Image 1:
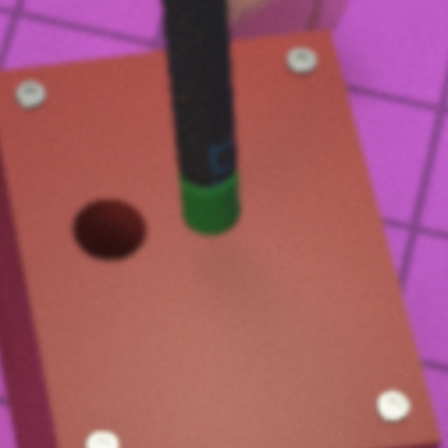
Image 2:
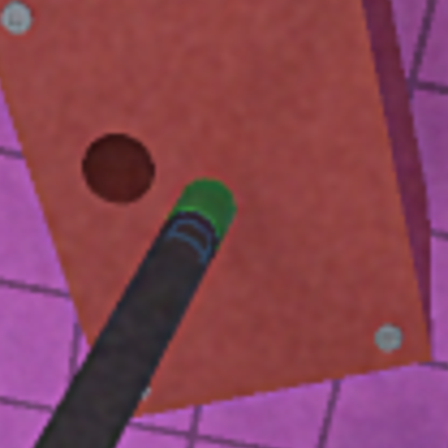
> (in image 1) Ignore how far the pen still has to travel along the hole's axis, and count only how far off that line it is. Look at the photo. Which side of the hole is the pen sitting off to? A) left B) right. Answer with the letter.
B
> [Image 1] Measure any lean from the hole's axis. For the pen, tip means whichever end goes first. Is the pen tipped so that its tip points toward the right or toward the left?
Its tip points toward the right.
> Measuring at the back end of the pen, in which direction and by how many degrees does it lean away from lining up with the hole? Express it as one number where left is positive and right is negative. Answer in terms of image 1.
+8°
